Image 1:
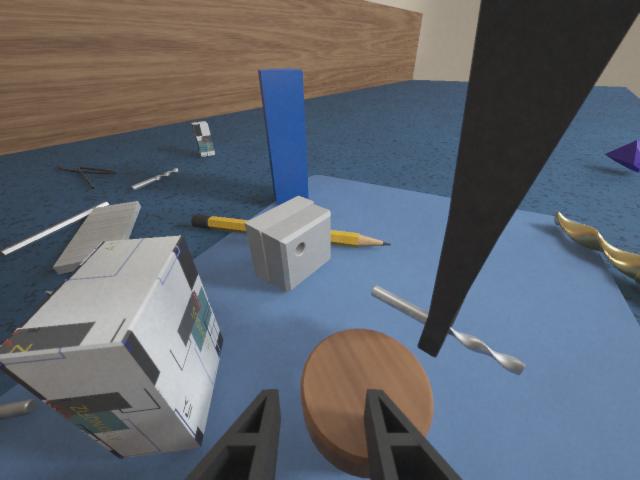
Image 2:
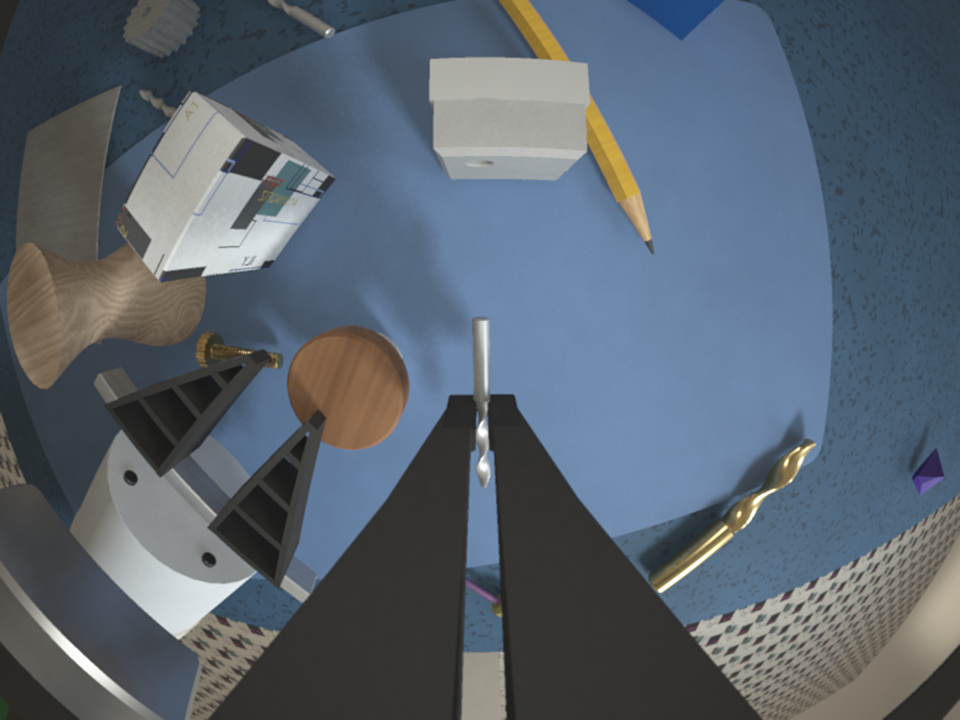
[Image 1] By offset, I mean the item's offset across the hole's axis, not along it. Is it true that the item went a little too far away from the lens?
Yes
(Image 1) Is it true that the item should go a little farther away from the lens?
No
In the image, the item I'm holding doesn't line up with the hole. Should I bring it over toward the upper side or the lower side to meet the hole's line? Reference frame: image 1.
upper
